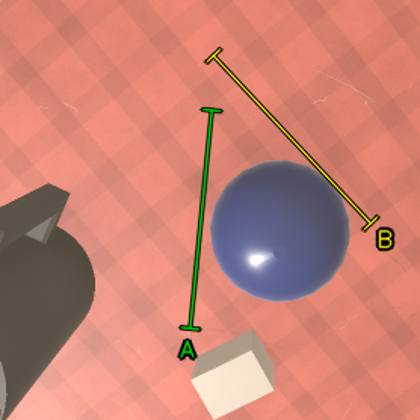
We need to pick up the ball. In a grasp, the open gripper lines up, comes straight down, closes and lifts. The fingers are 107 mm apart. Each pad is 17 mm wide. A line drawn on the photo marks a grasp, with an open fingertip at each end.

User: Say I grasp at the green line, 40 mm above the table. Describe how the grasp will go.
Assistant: A finger catches its edge, and pushes it aside.
